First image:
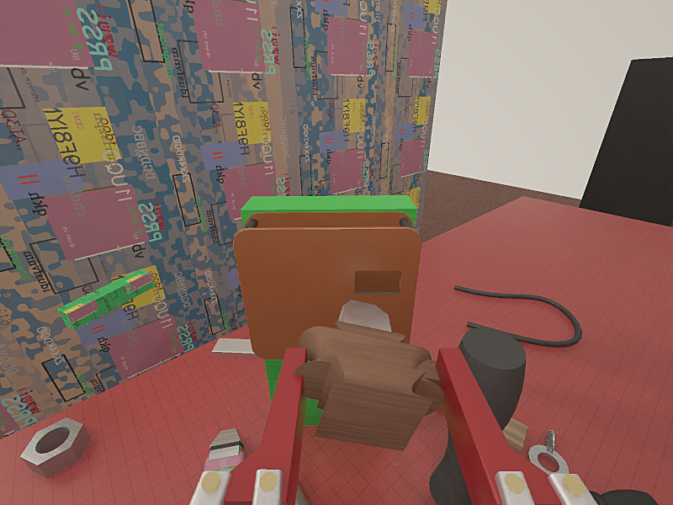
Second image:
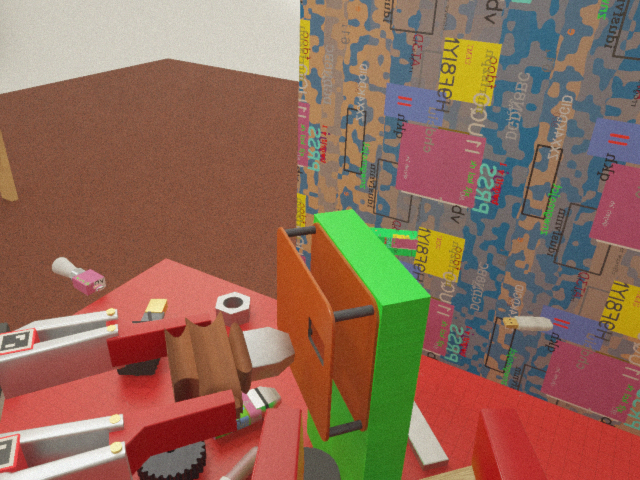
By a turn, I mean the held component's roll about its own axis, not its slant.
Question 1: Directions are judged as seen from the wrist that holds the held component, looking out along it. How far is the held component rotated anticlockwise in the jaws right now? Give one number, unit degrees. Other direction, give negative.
-15

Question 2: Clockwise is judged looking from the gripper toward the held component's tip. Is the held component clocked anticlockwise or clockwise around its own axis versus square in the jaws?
clockwise

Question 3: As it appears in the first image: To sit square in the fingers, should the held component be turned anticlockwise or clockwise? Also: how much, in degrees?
anticlockwise, 15°

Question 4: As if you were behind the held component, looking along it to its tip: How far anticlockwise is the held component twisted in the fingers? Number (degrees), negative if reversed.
-15
